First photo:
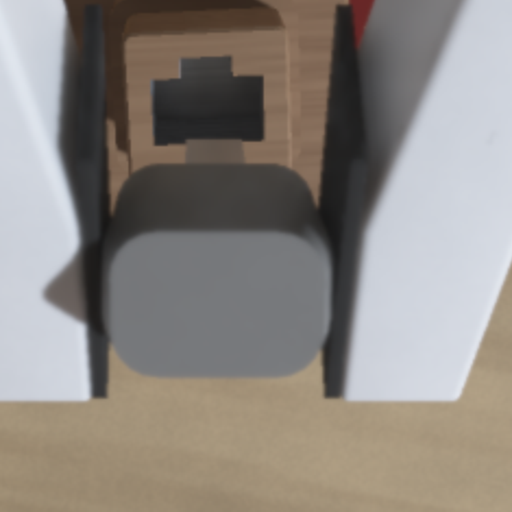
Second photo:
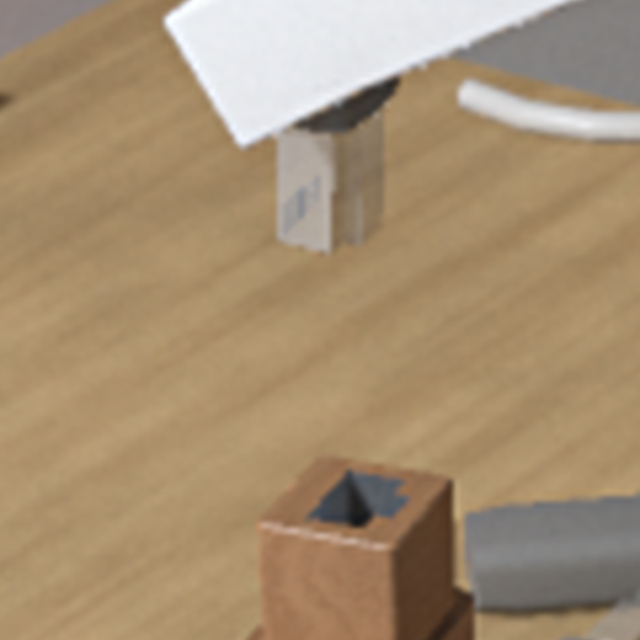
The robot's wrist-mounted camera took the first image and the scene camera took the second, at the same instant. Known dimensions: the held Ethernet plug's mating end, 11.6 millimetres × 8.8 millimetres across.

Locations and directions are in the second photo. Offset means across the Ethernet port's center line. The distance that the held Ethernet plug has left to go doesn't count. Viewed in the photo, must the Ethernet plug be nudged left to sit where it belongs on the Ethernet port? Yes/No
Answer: No

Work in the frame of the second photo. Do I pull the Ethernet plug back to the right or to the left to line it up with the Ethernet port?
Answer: right

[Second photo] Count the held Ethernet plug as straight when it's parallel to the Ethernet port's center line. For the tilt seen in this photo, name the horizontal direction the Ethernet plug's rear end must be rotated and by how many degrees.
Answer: Left, 3°

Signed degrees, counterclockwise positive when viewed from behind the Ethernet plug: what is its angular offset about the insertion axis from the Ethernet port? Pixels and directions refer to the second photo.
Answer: -3

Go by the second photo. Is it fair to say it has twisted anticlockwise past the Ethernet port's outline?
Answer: No

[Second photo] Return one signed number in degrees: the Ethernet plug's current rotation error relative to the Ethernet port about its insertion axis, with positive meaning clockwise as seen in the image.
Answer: 3

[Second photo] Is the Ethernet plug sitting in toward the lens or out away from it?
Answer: out
